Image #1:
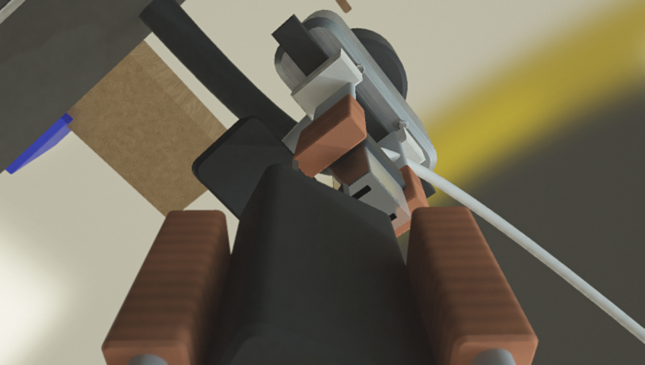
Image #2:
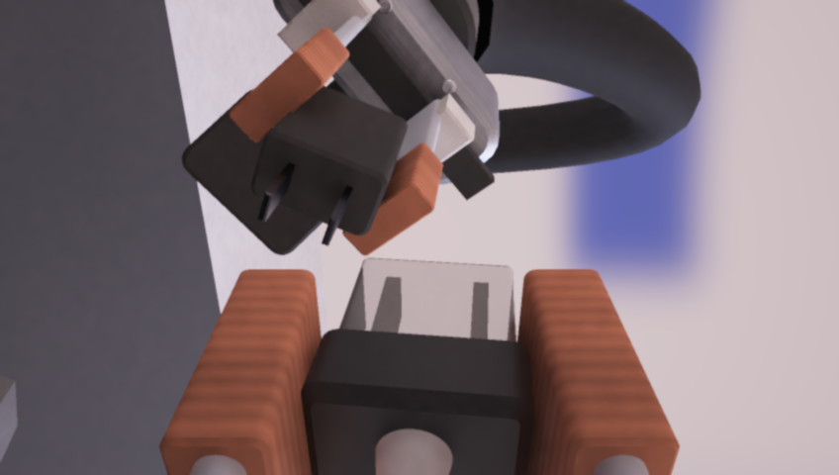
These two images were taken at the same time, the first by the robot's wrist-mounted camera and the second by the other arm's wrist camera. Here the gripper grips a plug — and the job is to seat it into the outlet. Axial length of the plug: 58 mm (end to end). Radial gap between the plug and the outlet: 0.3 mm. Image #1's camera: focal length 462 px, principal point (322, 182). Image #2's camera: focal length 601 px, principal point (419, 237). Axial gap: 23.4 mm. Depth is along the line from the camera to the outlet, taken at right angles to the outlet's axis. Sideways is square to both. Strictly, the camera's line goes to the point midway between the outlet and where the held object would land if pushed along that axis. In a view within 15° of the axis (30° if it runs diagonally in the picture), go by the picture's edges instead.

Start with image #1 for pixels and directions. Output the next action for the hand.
Tilt the plug's rear end 2° farther from the camera, pivoting on its tip. Twist it 21° clockwise, as seen from its rear end. Shift the plug 14.3 mm right and 24.3 mm farther from the camera. Then push it straight in.
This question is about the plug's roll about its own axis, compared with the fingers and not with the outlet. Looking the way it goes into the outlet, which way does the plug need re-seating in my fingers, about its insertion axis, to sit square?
Counterclockwise
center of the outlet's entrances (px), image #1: (373, 207)
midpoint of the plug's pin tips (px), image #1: (314, 182)
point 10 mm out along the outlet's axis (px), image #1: (377, 227)
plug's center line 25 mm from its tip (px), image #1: (317, 245)
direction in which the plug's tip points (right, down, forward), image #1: [-0.04, -0.45, 0.89]
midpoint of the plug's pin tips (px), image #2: (297, 220)
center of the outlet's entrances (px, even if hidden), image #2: (436, 299)
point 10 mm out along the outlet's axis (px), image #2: (442, 263)
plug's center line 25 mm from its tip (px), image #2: (327, 171)
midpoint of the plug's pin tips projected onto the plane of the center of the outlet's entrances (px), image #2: (253, 292)
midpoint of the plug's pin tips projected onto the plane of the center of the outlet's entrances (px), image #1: (314, 139)
